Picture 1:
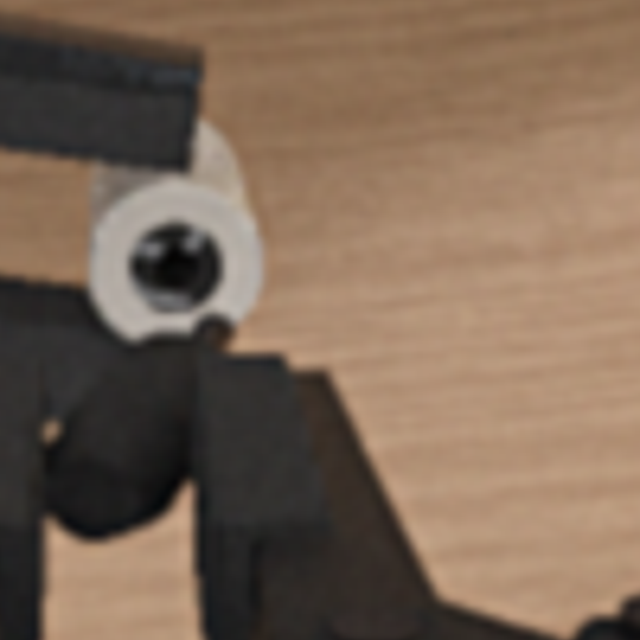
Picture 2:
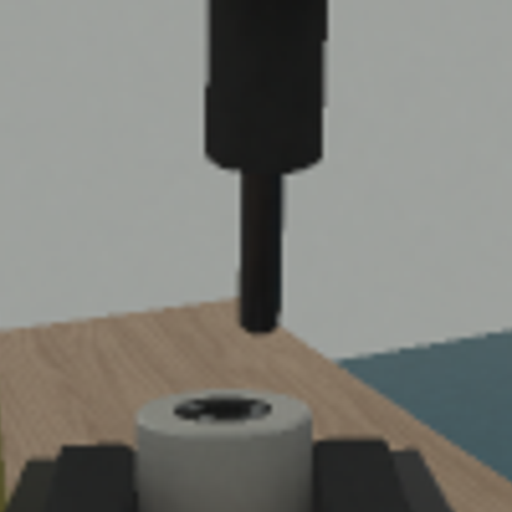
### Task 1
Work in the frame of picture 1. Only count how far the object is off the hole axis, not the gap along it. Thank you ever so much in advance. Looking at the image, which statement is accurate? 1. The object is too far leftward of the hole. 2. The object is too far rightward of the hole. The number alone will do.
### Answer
2

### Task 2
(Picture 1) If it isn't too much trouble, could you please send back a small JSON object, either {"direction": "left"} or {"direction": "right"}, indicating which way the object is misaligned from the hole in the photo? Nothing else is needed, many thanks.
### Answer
{"direction": "right"}

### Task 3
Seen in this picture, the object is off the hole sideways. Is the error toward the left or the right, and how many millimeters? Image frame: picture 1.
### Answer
Toward the right, 2.8 mm

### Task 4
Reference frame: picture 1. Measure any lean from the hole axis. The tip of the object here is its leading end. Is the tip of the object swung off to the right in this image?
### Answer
Yes.

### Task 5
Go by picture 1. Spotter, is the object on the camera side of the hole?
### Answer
No
